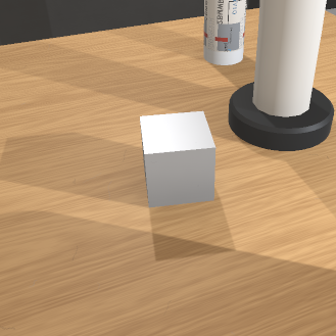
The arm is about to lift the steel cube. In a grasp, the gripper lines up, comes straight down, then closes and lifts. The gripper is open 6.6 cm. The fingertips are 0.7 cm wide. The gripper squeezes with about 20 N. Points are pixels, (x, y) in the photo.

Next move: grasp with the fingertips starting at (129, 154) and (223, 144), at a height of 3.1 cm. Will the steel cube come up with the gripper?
Yes.
